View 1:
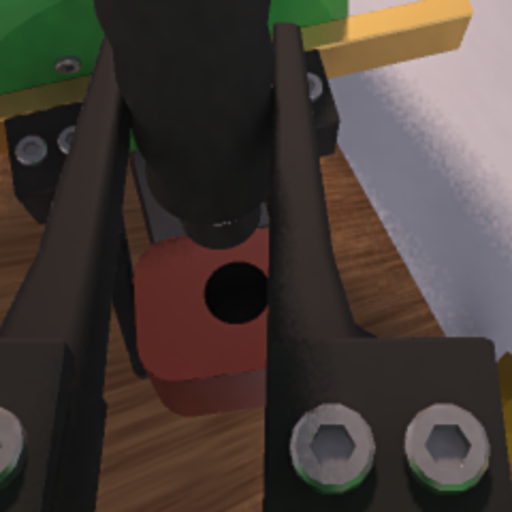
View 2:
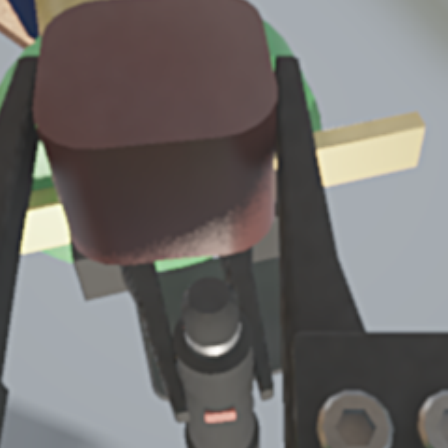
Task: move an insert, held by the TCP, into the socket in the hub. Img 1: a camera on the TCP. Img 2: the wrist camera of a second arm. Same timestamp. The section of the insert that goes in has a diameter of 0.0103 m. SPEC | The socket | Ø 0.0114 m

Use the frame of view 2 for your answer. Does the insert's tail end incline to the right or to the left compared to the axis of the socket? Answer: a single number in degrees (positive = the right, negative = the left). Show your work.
Tip at (208, 295)
50 mm back along its center line: (220, 413)
If it were straight, that would be at (220, 413)
The difference has a component of 0.2 px to the right
At about 4.47 px/mm, that's 0.2 / 4.47 = 0.0 mm
Its tail end leans asin(0.0 / 50) = 0° that way
So: 0
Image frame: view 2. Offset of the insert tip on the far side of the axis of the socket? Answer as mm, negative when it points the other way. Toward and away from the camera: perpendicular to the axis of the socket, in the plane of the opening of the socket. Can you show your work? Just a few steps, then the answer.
View 2: tip at (208, 295), socket at (200, 183)
View 1: tip at (222, 222), socket at (237, 292)
Let g be the gap along the axis, d the offset away from view 2's camera, and s the offset to the right in view 2
s ≈ -0.2 mm
In view 2 it looks 19.7 mm out along the axis: 0.64 g - 0.77 d = 19.7
In view 1 it looks 9.1 mm out along the axis: 0.38 g - 0.92 d - 0.04 s = 9.1
Solving: g = 37.6 mm, d = 5.6 mm
So: 5.6
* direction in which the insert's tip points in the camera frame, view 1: [0.00, 0.54, 0.84]
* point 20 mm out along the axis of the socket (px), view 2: (207, 266)
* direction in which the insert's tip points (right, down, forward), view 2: [-0.02, -0.69, -0.72]
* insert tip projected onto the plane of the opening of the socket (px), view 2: (195, 152)
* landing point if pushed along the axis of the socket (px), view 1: (239, 324)
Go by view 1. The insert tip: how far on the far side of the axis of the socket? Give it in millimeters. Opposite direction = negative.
-5.7
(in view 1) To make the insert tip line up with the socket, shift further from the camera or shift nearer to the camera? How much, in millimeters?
5.7 mm further
